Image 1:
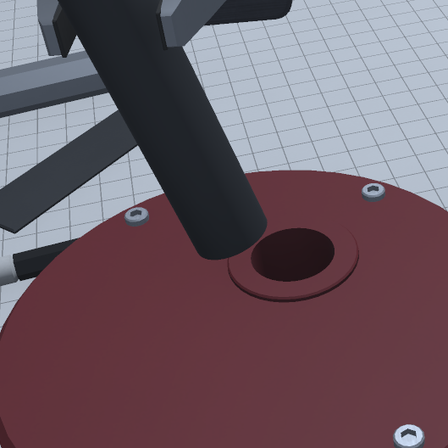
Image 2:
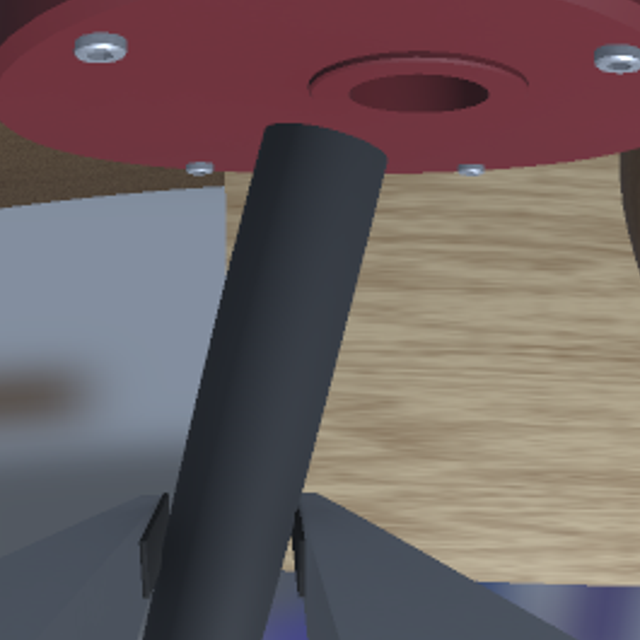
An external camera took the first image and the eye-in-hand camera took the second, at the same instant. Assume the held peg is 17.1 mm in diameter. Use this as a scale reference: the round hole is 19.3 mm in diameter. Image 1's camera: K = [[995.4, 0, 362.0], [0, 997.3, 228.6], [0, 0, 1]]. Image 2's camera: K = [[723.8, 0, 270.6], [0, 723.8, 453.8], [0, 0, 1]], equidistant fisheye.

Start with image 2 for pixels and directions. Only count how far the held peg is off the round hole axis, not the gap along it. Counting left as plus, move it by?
-13 mm
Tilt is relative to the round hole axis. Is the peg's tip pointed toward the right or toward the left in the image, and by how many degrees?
Toward the right, 14°
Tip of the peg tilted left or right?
Right
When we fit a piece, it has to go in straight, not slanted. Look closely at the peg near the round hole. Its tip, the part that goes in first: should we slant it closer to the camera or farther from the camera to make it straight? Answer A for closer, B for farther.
A
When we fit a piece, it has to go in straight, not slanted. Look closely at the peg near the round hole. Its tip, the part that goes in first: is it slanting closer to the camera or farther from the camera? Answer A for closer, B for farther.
B
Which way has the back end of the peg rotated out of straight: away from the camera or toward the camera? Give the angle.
Toward the camera, 4°
